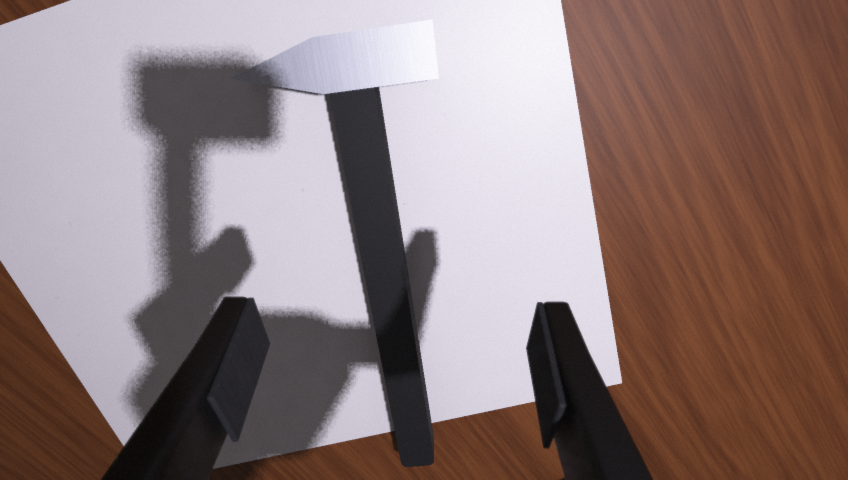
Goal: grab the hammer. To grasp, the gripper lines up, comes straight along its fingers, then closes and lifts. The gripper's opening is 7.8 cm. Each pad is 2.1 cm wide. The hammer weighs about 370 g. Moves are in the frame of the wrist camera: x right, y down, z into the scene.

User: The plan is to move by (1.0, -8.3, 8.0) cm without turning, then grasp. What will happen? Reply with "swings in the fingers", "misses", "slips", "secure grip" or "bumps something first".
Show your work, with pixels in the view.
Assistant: Open fingertips: (343, 113) and (511, 115)
Their height above the table: 1.9 cm
Way in: a finger hits the hammer at (337, 135).
Answer: bumps something first
